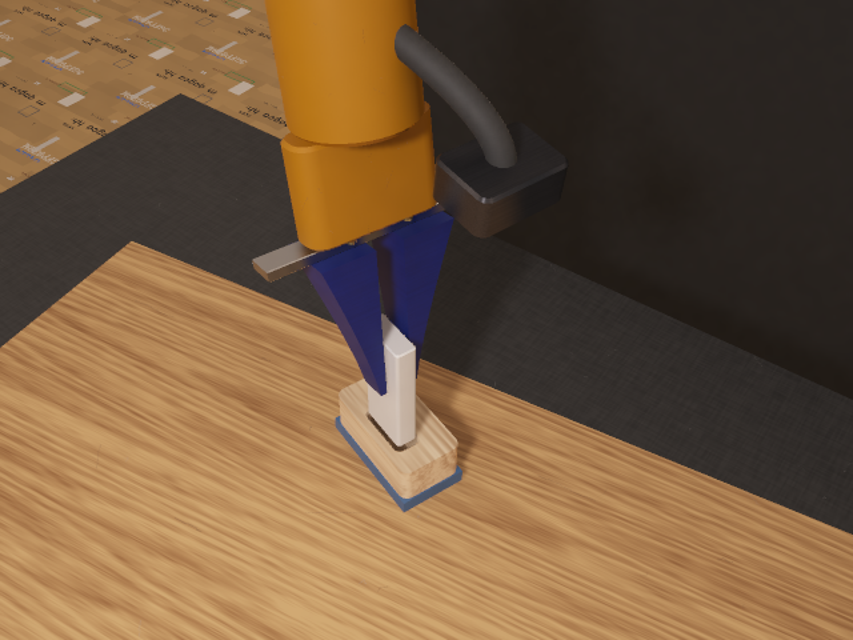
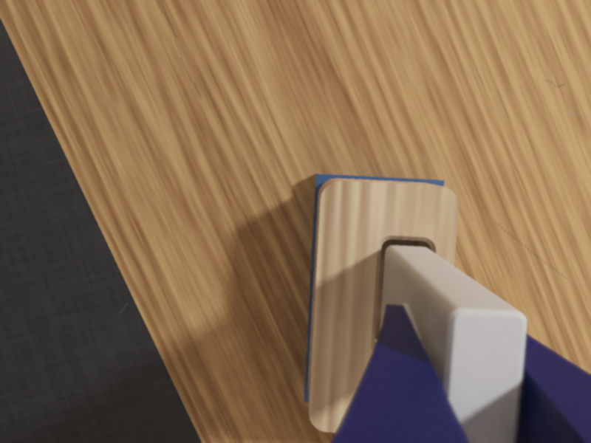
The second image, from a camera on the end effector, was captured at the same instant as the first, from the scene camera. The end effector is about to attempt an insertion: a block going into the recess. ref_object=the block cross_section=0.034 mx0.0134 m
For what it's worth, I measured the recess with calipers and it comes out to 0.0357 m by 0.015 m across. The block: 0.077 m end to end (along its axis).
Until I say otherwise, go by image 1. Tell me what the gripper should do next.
It's lined up and straight, so push it straight in.
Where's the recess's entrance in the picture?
(392, 426)
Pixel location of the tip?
(391, 424)
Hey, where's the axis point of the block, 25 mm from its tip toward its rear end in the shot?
(391, 397)
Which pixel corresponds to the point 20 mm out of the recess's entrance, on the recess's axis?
(392, 405)
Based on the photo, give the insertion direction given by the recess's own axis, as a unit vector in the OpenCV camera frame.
[-0.01, 0.71, 0.70]
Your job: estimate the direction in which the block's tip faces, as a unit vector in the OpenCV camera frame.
[-0.01, 0.71, 0.70]
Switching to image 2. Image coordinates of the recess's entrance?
(403, 299)
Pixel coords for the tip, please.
(403, 301)
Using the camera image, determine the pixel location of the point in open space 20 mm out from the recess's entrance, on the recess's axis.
(415, 316)
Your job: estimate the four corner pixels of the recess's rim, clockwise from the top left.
(382, 239), (432, 241), (424, 357), (374, 355)
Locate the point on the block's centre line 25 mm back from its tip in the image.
(420, 324)
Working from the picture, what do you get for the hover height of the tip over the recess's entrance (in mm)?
1
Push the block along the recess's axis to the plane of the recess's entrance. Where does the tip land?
(403, 300)
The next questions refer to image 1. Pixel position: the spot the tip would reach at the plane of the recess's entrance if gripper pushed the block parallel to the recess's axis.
(391, 426)
